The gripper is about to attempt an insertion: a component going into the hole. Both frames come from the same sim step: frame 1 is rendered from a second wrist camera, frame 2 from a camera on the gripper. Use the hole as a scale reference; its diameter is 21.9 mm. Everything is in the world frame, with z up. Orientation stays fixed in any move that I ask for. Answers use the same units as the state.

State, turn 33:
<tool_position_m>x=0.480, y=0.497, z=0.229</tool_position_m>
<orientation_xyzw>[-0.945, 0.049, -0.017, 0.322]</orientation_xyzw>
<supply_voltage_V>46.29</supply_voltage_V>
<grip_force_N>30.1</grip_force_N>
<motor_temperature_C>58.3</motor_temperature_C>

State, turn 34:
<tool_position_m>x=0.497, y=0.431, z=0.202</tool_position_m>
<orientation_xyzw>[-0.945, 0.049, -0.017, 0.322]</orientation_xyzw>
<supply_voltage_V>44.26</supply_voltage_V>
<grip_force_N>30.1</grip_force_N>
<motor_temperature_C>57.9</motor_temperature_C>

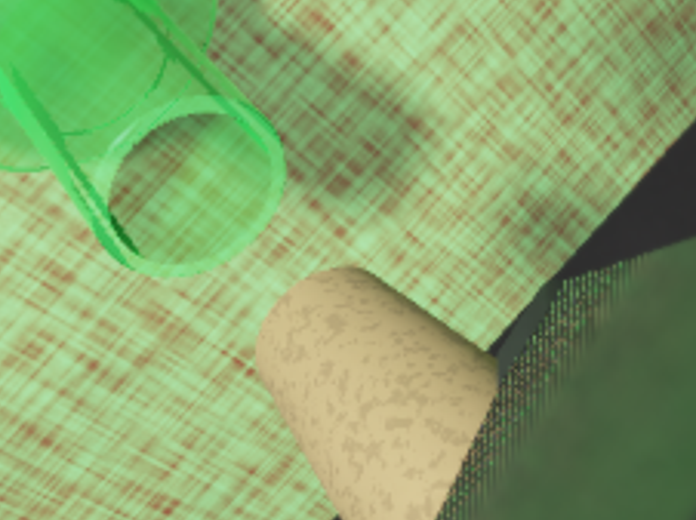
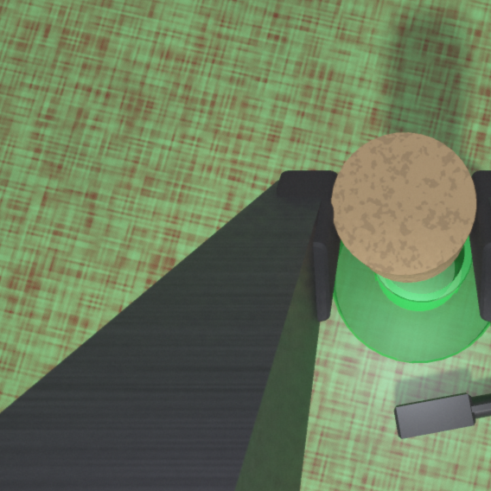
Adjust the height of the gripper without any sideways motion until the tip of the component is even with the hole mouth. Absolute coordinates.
x=0.497, y=0.431, z=0.162
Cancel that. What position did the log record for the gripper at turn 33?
x=0.480, y=0.497, z=0.229
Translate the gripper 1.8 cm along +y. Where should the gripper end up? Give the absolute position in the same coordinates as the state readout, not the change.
x=0.497, y=0.449, z=0.202
